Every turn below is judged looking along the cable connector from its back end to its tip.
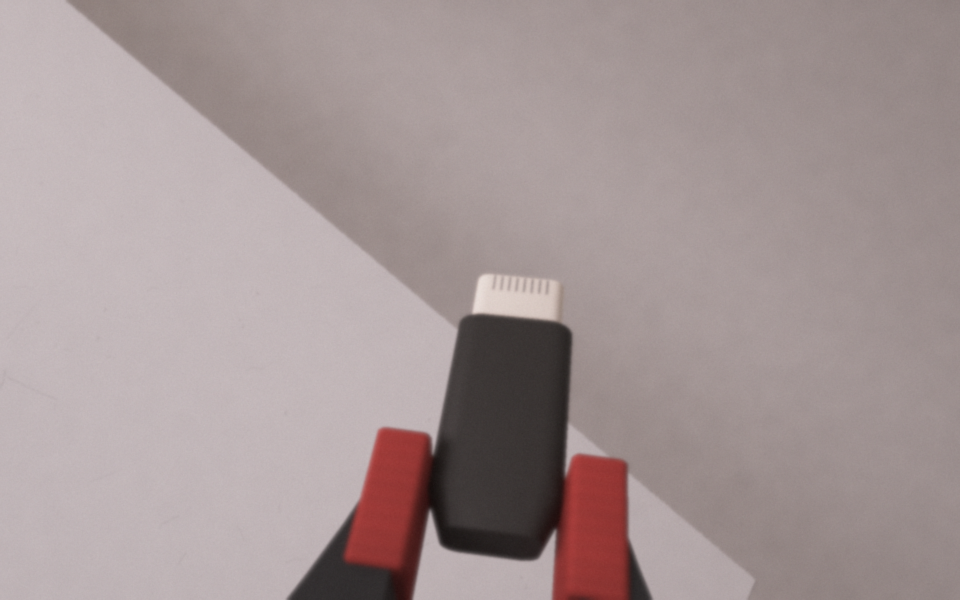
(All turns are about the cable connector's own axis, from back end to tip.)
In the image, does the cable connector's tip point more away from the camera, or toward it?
Away
